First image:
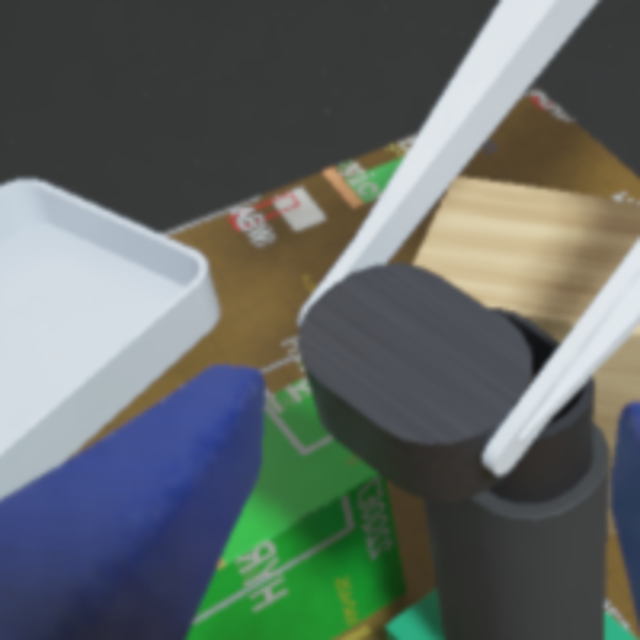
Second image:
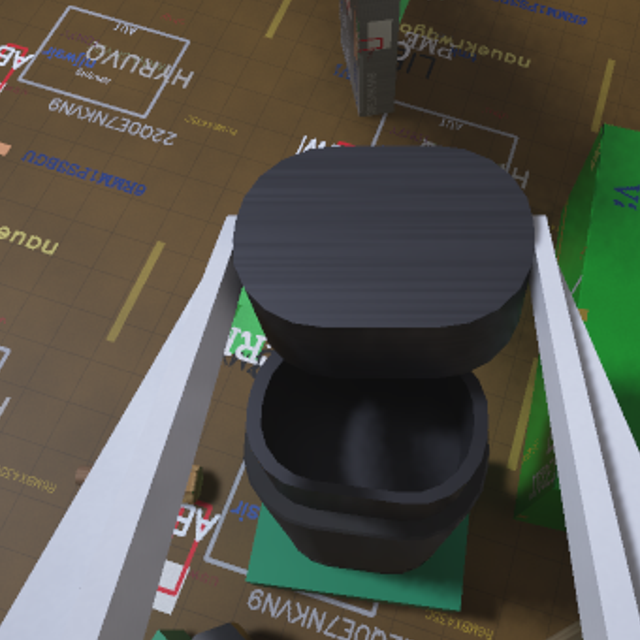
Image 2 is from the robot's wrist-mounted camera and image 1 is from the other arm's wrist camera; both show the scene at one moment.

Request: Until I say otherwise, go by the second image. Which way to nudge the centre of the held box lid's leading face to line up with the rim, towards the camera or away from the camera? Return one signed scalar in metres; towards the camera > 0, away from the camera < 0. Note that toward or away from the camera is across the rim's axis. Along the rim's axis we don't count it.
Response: 0.023
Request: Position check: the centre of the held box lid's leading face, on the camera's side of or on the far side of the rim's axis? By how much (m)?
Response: 0.023 m to the far side
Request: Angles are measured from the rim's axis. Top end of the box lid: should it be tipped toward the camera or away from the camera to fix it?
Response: toward
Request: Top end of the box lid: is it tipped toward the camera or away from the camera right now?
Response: away
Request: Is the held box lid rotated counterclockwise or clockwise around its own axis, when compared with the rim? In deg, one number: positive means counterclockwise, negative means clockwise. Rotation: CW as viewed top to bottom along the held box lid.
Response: 6.8
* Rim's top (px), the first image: (505, 369)
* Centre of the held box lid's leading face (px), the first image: (423, 409)
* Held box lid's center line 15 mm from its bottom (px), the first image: (416, 368)
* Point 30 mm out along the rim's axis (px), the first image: (499, 272)
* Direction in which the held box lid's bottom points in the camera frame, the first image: [0.00, 0.61, 0.79]
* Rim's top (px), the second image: (368, 413)
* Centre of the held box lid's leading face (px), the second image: (389, 290)
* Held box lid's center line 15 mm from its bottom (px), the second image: (386, 250)
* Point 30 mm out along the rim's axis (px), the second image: (370, 362)
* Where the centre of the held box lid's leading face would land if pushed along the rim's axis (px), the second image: (389, 299)
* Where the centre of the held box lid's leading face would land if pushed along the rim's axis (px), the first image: (425, 422)
